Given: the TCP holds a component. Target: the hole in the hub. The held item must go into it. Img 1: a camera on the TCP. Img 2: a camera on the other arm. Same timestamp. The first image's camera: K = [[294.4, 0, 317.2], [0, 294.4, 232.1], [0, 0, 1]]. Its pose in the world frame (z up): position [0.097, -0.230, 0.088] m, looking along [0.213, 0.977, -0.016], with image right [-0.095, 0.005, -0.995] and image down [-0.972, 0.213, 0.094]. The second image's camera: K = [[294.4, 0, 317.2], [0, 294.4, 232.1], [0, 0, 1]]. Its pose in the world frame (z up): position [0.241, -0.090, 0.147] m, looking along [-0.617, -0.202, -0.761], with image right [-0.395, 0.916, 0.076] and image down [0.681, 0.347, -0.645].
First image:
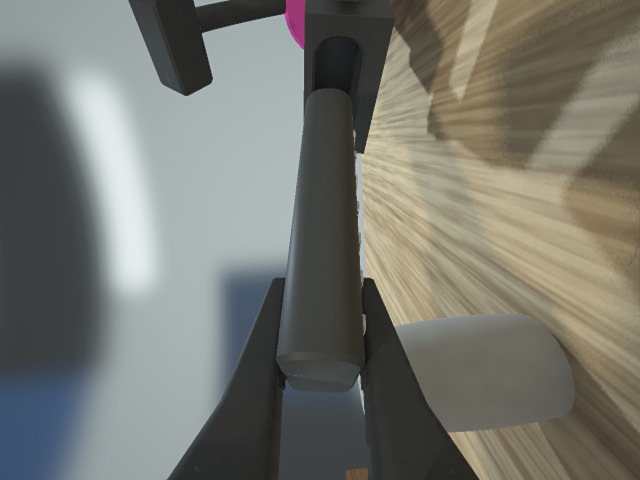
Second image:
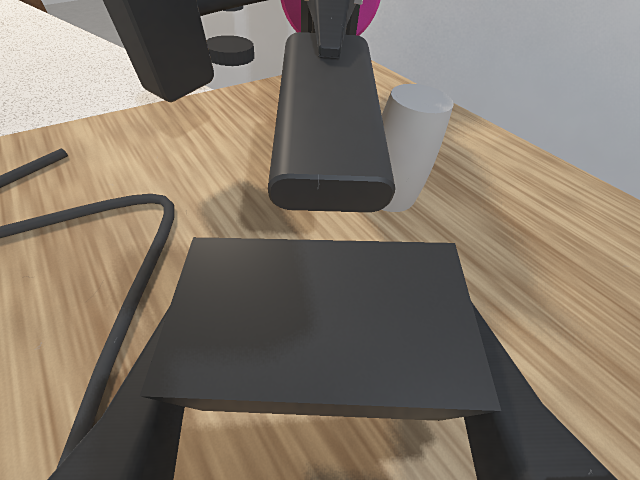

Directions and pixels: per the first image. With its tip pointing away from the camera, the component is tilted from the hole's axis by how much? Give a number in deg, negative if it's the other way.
2.2
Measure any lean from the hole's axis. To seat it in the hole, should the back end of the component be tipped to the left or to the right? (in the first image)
right
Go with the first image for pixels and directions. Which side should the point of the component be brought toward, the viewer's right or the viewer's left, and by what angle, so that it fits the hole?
The viewer's left, 1.7°
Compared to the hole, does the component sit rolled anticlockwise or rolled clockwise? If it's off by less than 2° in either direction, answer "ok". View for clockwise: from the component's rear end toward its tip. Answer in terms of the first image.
anticlockwise
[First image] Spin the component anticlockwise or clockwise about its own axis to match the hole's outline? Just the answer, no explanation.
clockwise
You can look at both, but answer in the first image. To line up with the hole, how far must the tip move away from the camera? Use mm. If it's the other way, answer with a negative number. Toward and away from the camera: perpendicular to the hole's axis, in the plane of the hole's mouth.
-5
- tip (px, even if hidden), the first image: (328, 135)
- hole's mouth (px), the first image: (336, 92)
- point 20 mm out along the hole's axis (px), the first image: (337, 117)
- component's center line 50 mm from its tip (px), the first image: (325, 223)
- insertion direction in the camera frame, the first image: [0.01, -0.83, 0.56]
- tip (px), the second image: (331, 196)
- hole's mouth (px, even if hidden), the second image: (313, 267)
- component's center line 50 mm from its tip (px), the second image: (328, 109)
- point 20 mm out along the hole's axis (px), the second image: (316, 216)
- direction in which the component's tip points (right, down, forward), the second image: [0.00, 0.84, -0.55]
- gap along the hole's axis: 26 mm
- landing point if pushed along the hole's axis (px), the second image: (330, 262)
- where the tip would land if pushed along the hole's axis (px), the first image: (327, 101)
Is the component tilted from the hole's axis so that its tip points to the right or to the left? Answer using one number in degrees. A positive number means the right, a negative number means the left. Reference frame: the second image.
2.1
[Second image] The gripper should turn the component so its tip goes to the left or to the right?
So the tip goes to the left.
